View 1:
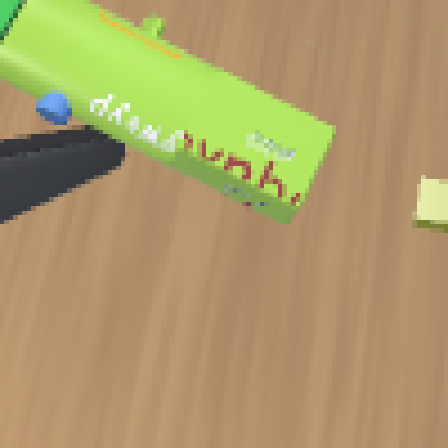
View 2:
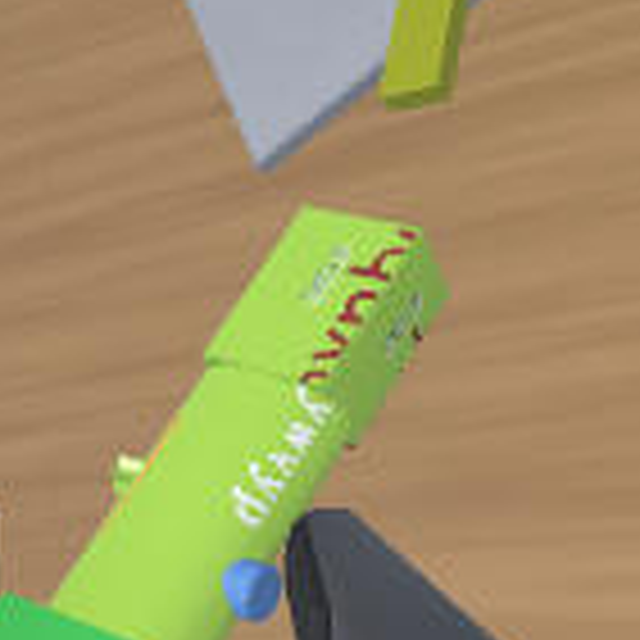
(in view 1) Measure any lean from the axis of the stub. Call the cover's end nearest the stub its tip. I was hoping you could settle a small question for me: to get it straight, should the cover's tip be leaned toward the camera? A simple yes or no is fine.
Yes

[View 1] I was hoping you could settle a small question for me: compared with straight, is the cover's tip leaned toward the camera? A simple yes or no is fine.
No

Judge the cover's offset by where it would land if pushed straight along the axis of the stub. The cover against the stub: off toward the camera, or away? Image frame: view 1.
away

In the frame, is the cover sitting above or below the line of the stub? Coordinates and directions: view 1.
Above

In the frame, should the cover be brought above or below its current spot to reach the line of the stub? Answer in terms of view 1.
Below

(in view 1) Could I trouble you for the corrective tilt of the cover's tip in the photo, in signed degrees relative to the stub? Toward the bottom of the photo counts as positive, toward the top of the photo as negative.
-17.9°

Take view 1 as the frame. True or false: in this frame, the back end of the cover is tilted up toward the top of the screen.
True

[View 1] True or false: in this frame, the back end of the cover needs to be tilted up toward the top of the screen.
False
